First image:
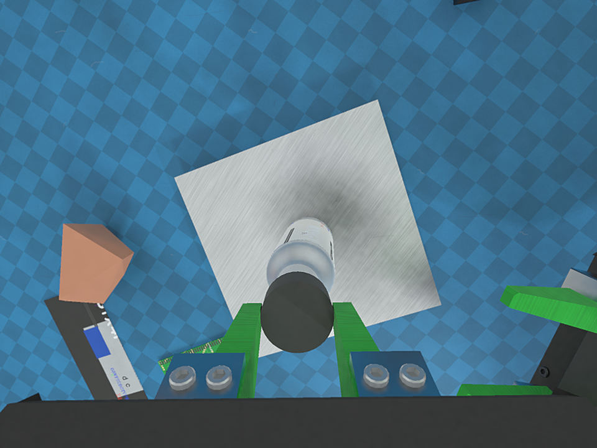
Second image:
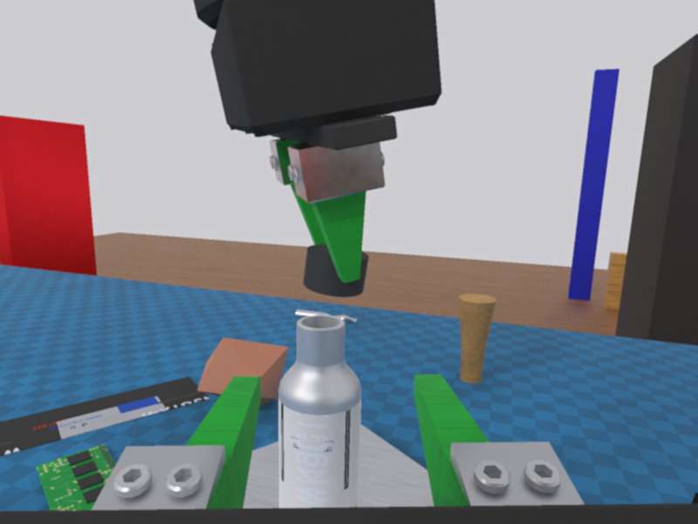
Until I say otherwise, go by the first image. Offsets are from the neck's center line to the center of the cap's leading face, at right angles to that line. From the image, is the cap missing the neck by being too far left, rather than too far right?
No
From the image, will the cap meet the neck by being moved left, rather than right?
Yes
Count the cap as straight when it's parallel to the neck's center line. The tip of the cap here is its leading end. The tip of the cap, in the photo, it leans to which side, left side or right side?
left
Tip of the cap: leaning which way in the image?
Left
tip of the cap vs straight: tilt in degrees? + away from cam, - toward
+7°
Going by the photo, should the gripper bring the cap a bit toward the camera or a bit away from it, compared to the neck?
A bit away from the camera, 5 mm.
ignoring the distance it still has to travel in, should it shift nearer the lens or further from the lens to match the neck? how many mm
further from the lens, 5 mm
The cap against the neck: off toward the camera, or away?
toward the camera
